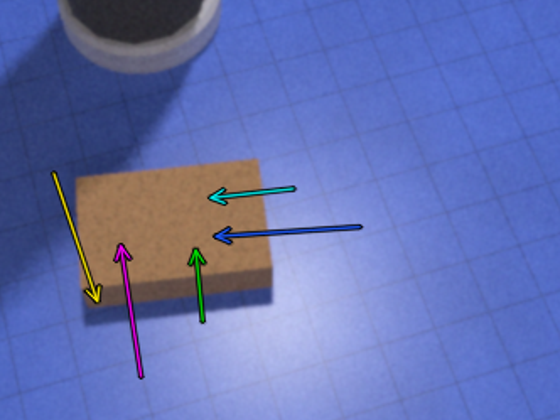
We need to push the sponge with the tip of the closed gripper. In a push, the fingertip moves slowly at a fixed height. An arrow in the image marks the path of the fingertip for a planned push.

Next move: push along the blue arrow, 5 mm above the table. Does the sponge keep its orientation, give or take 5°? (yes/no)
yes
